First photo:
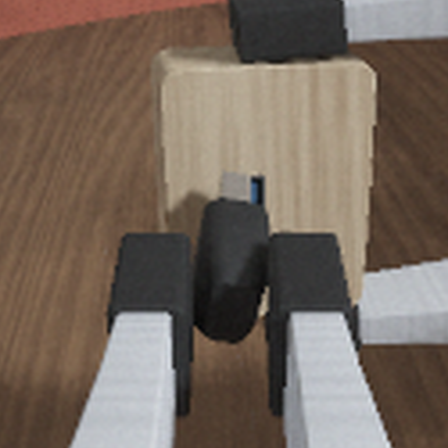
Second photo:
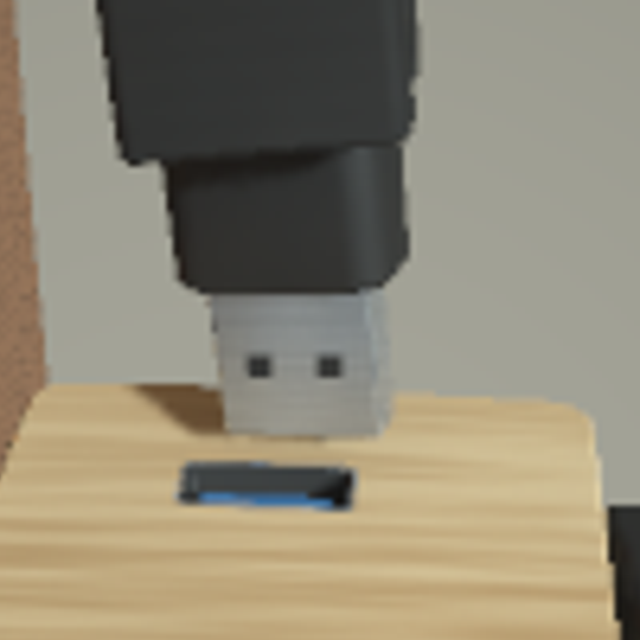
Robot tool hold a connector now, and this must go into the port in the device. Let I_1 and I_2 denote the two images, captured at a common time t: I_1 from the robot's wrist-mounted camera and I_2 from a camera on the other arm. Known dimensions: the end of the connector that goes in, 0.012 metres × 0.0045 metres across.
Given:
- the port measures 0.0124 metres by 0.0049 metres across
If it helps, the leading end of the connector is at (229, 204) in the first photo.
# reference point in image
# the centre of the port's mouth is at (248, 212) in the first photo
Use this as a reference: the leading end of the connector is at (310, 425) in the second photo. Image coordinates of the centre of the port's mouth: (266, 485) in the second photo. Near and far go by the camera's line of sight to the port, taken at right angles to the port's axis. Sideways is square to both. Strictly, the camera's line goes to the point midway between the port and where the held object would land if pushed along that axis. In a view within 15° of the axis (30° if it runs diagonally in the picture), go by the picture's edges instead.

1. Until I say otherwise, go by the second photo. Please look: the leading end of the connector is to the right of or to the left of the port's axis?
Right

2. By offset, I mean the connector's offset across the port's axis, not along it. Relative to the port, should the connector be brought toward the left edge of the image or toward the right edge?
It should be brought toward the left edge.

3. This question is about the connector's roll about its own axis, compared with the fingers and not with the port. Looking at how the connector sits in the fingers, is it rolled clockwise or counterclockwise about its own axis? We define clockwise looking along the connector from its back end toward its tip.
Clockwise
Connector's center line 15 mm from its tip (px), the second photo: (290, 232)
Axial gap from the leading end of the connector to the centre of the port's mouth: 3 mm
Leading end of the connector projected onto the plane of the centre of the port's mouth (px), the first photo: (226, 197)
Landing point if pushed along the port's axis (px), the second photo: (310, 458)
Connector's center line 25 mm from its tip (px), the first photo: (229, 294)

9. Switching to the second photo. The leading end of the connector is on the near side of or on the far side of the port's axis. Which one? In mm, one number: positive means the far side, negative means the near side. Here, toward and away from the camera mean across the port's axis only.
3
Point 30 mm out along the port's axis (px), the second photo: (256, 103)
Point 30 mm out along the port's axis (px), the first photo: (289, 300)
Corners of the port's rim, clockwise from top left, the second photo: (188, 463), (352, 469), (348, 508), (178, 501)

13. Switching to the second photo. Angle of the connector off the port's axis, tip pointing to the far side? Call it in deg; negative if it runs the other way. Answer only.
-10

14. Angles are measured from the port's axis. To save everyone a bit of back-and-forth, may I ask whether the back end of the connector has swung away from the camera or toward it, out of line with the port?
Away
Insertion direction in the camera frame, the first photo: [-0.15, -0.55, 0.82]
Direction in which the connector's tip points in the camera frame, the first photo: [0.02, -0.65, 0.76]

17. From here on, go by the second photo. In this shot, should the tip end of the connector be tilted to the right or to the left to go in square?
It should be tilted to the left.

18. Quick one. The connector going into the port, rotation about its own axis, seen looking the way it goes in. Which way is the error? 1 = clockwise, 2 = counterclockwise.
1
